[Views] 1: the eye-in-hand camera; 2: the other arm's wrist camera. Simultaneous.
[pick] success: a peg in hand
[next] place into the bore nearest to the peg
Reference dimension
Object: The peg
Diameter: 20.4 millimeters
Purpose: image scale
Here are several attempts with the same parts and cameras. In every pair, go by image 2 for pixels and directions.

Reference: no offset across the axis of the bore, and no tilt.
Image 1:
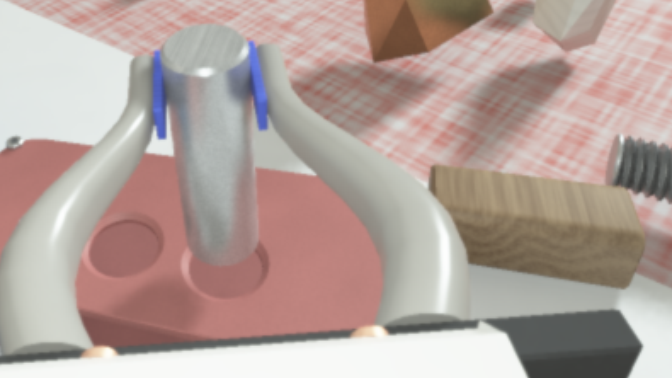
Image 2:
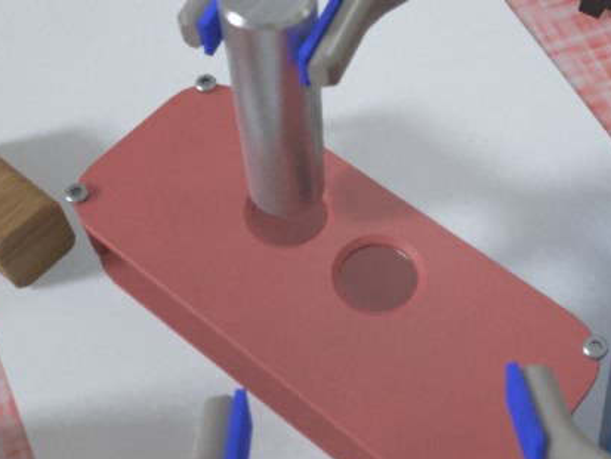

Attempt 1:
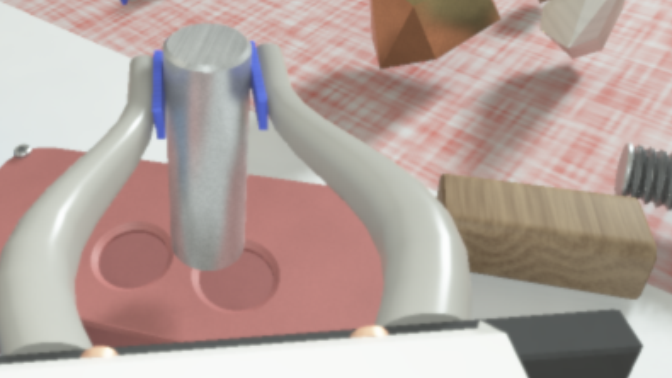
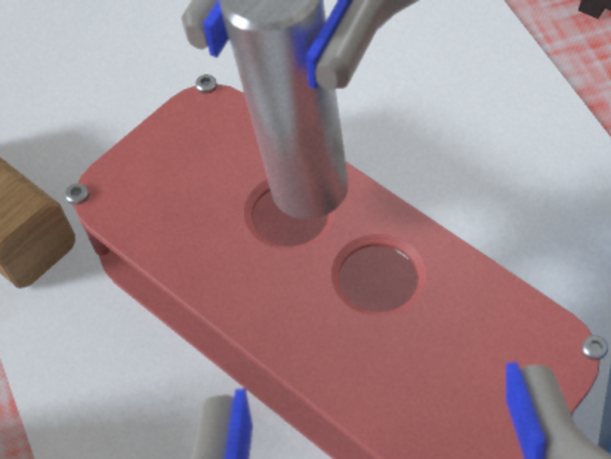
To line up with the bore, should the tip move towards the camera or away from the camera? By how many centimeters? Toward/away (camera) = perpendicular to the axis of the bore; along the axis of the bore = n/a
Away, 0.3 cm
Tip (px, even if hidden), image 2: (310, 188)
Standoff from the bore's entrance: 1.4 cm

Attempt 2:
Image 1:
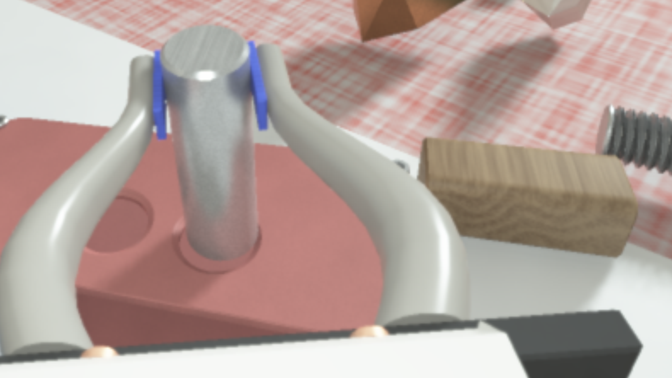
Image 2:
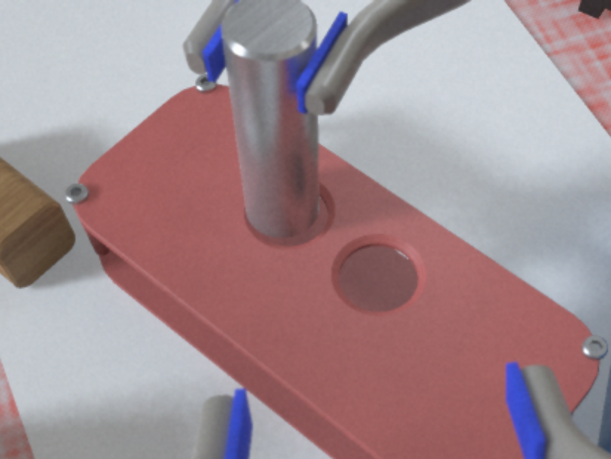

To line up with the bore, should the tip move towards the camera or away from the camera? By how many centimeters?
0.0 cm
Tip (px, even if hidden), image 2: (282, 209)
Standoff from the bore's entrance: 0.0 cm

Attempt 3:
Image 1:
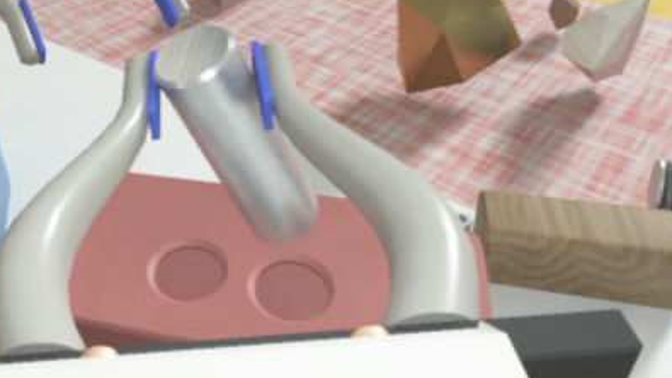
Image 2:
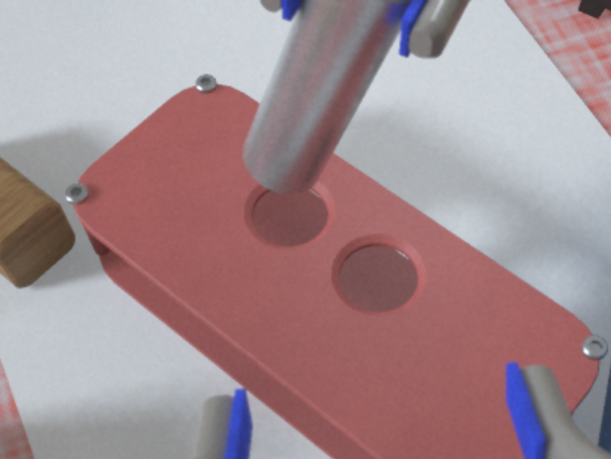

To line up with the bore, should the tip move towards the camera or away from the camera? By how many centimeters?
Away, 0.3 cm
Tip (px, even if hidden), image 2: (281, 162)
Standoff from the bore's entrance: 2.5 cm

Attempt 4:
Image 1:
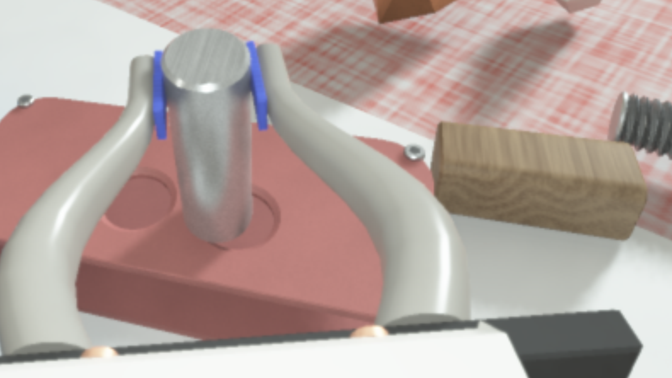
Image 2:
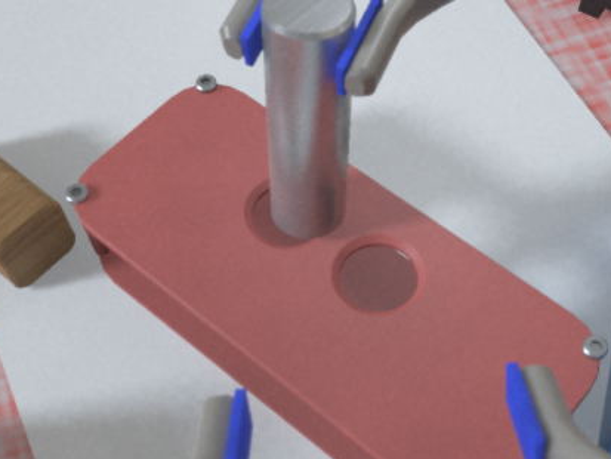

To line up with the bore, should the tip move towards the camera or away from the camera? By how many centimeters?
Away, 0.3 cm
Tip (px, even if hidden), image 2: (308, 212)
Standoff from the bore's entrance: 0.2 cm

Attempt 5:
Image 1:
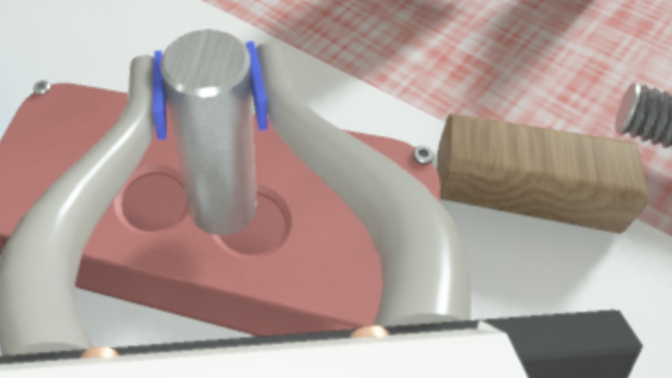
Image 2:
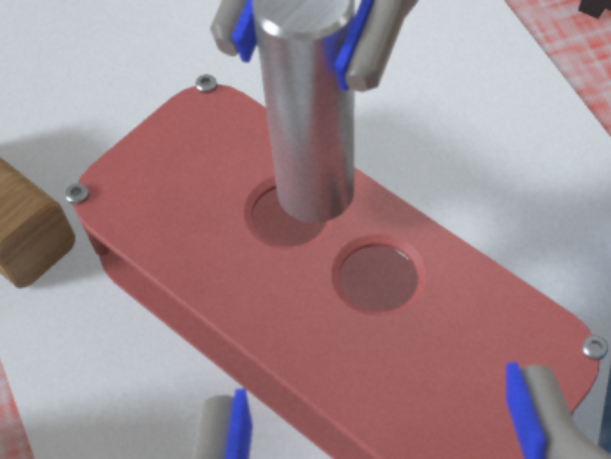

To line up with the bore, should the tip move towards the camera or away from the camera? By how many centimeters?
Away, 0.3 cm
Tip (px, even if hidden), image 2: (315, 192)
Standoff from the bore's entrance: 1.1 cm
